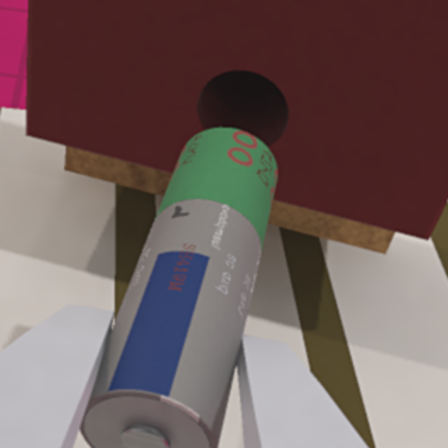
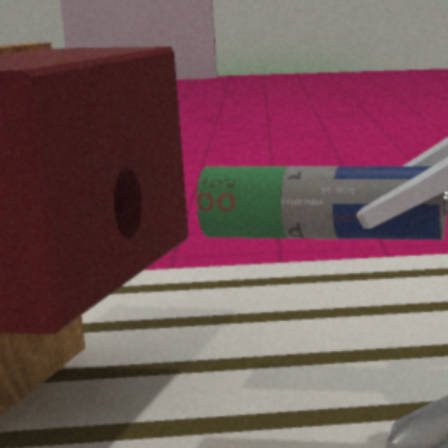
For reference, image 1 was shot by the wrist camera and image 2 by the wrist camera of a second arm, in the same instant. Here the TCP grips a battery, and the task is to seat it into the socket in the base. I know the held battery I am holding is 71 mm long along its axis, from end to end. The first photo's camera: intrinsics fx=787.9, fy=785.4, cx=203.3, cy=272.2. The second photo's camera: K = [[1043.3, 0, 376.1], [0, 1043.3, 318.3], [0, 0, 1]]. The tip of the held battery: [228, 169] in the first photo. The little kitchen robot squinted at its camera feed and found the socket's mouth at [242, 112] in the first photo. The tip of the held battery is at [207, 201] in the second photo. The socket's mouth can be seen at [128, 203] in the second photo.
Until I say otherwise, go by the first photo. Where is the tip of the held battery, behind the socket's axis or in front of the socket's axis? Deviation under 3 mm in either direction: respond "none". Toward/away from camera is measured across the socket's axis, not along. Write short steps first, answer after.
The first photo: leading end at [228, 169], socket at [242, 112]
The second photo: leading end at [207, 201], socket at [128, 203]
Let g be the gap along the axis, d the offset away from the first photo's camera, and s the offset to the right in the first photo
s ≈ 0.7 mm
In the first photo it looks 12.1 mm out along the axis: 0.52 g + 0.85 d = 12.1
In the second photo it looks 22.6 mm out along the axis: 0.93 g + 0.05 d + 0.37 s = 22.6
Solving: g = 24.0 mm, d = -0.5 mm
Answer: none
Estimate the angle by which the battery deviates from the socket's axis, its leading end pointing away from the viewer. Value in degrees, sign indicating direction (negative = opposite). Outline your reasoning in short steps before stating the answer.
If it were straight, the battery would be seen about 36° from end-on
It's seen about 36° from end-on
Its rear end leans 36 - 36 = 0°
Answer: 0
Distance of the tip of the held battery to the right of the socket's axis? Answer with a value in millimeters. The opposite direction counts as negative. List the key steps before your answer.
Leading end at [228, 169], socket at [242, 112]
Gap along the axis ≈ 24.1 mm
Pushed straight in, it lands at [245, 111]
Its miss has a component of 3.2 px to the right
Scale that way ≈ 4.29 px/mm
Offset = 3.2 / 4.29 = 0.7 mm
Answer: 0.7
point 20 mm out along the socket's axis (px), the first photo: [227, 160]
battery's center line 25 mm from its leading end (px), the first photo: [205, 244]
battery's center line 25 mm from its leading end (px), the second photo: [290, 202]
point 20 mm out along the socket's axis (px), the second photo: [193, 203]
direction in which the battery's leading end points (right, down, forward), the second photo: [-0.99, -0.02, 0.15]
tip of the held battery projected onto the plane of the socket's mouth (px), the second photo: [129, 201]
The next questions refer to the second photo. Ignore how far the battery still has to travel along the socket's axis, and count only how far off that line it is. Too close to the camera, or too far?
Too far.
